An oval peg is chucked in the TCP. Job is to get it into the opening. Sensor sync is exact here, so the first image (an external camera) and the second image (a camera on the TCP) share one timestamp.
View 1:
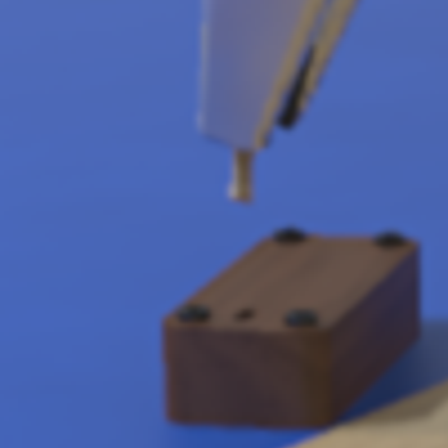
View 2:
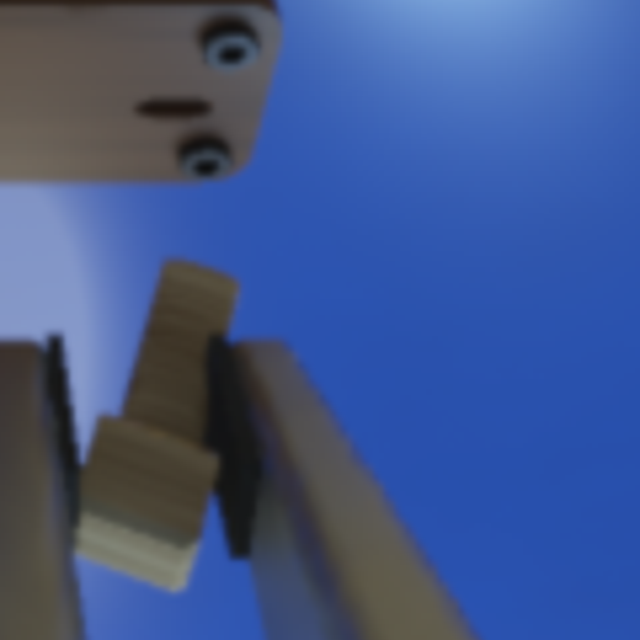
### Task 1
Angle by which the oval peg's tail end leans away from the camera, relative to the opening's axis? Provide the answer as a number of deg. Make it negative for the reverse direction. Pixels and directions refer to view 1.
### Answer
21

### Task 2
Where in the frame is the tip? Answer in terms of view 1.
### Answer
x=241, y=200

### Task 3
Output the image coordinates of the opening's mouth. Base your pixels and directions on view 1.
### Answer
x=245, y=314

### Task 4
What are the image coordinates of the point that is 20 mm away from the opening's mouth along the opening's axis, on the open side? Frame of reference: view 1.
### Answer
x=241, y=201

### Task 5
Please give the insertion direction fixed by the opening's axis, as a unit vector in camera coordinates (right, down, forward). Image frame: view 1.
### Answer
[0.01, 0.97, 0.23]

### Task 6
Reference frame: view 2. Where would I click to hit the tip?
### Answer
x=201, y=272

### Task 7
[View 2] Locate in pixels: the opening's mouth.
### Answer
x=174, y=108

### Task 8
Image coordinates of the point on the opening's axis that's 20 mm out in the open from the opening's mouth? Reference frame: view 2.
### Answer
x=201, y=270

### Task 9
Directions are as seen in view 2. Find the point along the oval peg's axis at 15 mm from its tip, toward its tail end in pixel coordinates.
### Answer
x=165, y=409

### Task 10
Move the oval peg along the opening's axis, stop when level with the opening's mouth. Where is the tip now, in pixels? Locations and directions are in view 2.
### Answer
x=173, y=108

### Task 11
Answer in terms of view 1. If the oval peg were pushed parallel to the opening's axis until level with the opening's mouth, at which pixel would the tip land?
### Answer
x=245, y=314
